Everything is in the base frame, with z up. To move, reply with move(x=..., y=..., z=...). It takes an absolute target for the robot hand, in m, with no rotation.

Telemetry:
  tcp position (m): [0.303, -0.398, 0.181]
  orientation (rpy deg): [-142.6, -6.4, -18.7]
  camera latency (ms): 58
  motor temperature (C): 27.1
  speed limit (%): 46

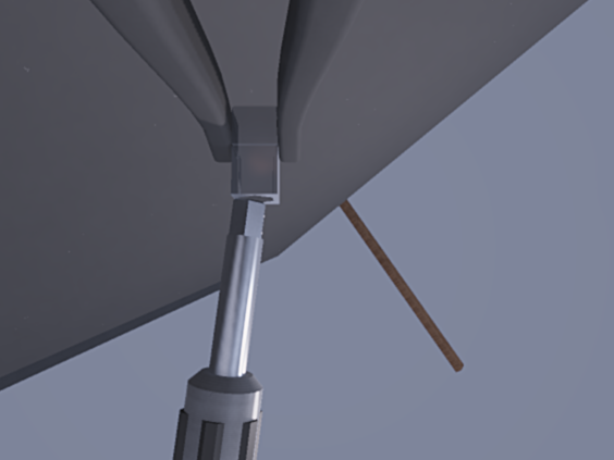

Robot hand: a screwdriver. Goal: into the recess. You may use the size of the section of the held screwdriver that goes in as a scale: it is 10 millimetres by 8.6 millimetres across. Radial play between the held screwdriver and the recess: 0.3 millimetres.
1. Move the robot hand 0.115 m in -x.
move(x=0.188, y=-0.398, z=0.181)
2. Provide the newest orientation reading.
[-142.6, -6.4, -18.7]
